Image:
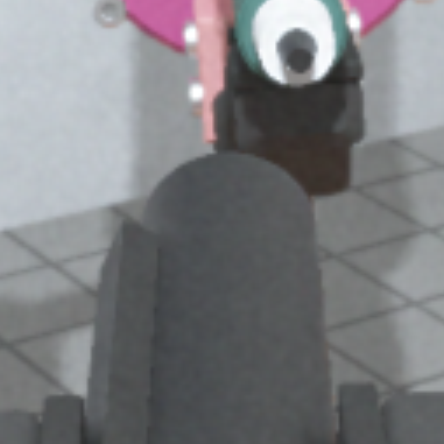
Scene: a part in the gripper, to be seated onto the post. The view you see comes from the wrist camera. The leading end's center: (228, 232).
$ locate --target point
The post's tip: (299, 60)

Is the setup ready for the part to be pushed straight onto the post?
No. Tilt the part's back end 7 degrees toward the top of the picture, pivoting on its leading end. Move the part 7 mm right and 2 mm toward the top of the picture. Then slide it straight on.
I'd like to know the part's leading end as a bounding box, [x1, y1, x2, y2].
[140, 150, 316, 311]
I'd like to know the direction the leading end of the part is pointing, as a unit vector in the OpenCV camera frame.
[-0.02, -0.49, 0.87]
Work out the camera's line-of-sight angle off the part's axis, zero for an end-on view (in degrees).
25 degrees
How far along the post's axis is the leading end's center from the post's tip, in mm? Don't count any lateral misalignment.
Can't tell exactly from nearly end-on: roughly 40 to 60 mm. A look from the side would help.
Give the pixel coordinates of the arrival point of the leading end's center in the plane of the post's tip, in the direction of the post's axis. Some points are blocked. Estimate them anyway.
(216, 85)
